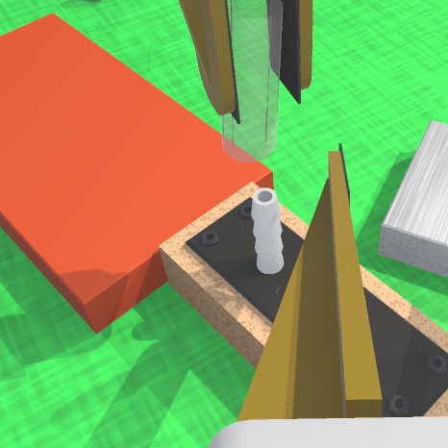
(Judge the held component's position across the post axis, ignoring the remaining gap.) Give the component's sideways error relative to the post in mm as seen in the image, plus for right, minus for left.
-2.7 mm
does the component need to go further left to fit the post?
no
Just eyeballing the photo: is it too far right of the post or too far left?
It's too far left.
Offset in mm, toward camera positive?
-3.0 mm
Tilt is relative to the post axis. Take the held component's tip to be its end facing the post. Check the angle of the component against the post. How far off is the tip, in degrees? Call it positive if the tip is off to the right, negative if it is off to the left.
-5°
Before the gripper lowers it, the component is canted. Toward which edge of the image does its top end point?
Right
